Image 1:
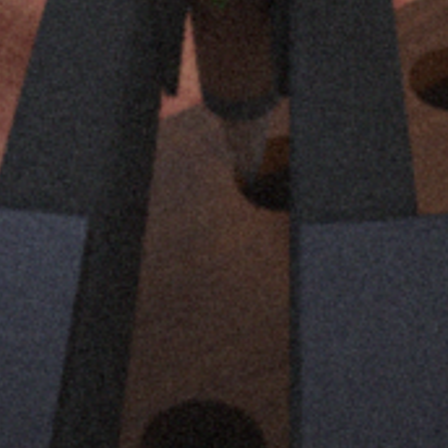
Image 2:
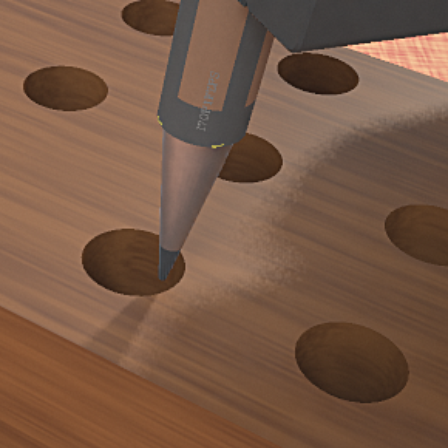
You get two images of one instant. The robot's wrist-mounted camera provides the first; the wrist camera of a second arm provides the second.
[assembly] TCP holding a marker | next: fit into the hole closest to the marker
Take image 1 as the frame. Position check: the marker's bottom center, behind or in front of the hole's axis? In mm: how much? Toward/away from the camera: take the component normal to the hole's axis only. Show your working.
Image 1: bottom at (250, 183), hole at (283, 172)
Image 2: bottom at (162, 277), hole at (133, 261)
Let g be the gap along the axis, d the offset away from image 1's camera, and s the offset to the right in image 1
s ≈ -5.4 mm
In image 1 it looks -1.9 mm out along the axis: 0.57 g + 0.82 d + 0.02 s = -1.9
In image 2 it looks -1.9 mm out along the axis: 0.78 g - 0.34 d + 0.52 s = -1.9
Solving: g = 0.2 mm, d = -2.3 mm
So: In front, 2.3 mm

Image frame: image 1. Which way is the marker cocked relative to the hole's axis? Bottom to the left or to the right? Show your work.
Bottom at (250, 183)
30 mm back along its center line: (240, 79)
If it were straight, that would be at (247, 74)
The difference has a component of 6.3 px to the left
At about 6.93 px/mm, that's 6.3 / 6.93 = 0.9 mm
Its top leans asin(0.9 / 30) = 2° that way, so its bottom points to the right
So: Right

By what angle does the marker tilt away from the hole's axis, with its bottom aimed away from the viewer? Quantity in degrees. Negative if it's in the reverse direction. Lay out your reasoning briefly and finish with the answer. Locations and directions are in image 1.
Bottom at (250, 183)
30 mm back along its center line: (240, 79)
If it were straight, that would be at (247, 74)
The difference has a component of 5.2 px toward the viewer
At about 4.95 px/mm, that's 5.2 / 4.95 = 1.1 mm
Its top leans asin(1.1 / 30) = 2° that way, so its bottom points away from the viewer
So: 2
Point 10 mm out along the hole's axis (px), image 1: (284, 139)
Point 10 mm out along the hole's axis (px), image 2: (141, 209)
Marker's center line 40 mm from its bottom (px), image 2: (225, 29)
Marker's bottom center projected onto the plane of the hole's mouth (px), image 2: (162, 278)
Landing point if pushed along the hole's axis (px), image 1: (250, 183)
